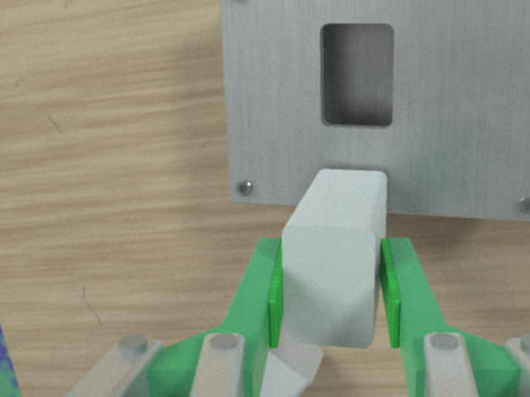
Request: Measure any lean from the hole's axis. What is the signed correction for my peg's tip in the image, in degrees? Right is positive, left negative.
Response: 4.0°

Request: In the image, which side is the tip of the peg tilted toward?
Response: Left

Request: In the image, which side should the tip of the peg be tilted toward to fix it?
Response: Right

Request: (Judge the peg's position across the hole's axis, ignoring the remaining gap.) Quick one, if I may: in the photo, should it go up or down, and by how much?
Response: Up, 41.8 mm

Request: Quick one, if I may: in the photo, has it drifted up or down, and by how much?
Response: Down, 41.8 mm

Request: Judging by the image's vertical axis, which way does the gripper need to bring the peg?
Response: Up

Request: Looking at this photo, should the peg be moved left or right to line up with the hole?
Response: It should be moved right.

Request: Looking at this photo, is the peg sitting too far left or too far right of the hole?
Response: It's sitting too far left.

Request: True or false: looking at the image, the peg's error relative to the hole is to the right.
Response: False
